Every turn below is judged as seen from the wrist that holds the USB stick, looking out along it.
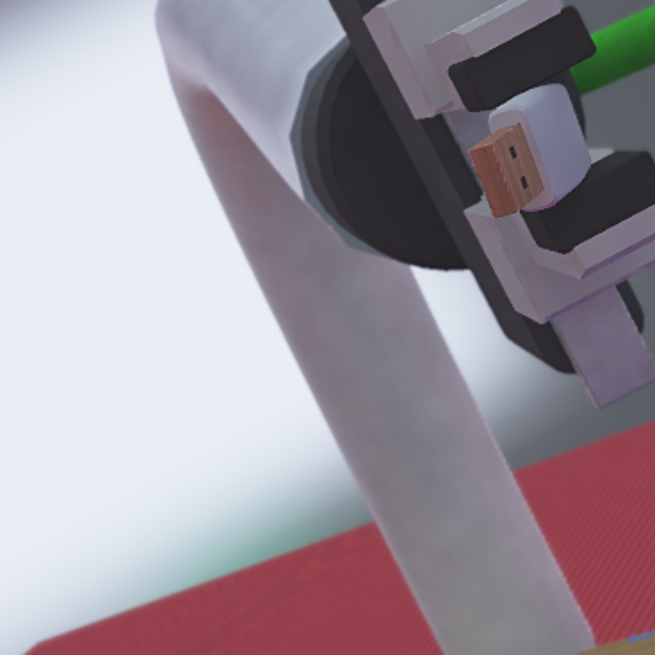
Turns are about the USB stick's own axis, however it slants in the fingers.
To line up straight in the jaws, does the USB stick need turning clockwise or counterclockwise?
clockwise
